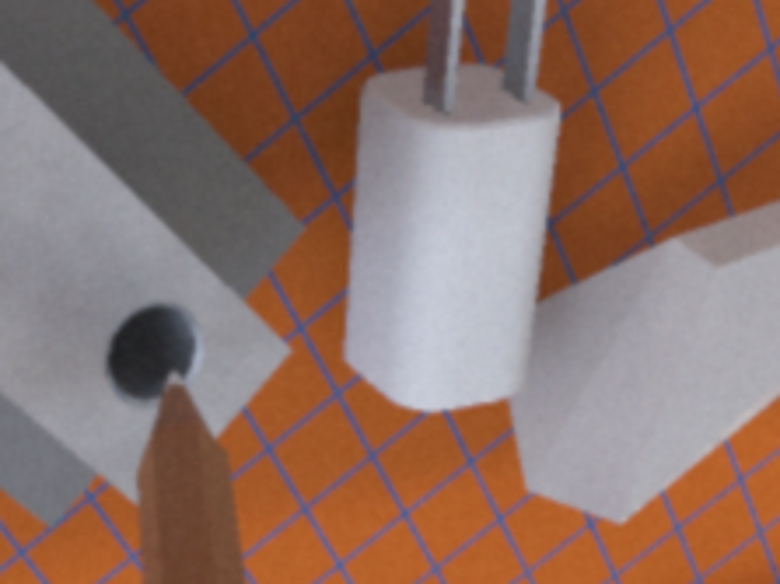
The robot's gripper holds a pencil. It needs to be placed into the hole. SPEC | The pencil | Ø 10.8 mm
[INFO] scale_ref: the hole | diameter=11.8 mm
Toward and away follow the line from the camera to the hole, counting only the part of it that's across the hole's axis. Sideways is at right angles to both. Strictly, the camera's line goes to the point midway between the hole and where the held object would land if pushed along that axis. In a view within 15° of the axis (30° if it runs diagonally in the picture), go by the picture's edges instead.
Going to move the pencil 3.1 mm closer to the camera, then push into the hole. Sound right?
Not yet. Swing the pencil's rear end 14° right and 14° farther from the camera, pivoting on its leading end. Then make that move, and guide it straight in.
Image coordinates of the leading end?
(173, 375)
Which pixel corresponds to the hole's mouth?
(154, 356)
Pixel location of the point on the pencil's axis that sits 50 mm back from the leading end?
(191, 562)
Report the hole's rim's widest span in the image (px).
98 px
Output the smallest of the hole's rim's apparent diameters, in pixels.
82 px
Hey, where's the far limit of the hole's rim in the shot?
(183, 385)
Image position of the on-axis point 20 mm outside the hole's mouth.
(218, 419)
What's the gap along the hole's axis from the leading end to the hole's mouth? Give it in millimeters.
1.3 mm
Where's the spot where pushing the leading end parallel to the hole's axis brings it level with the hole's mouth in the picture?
(170, 371)
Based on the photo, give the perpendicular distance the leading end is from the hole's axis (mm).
3.1 mm
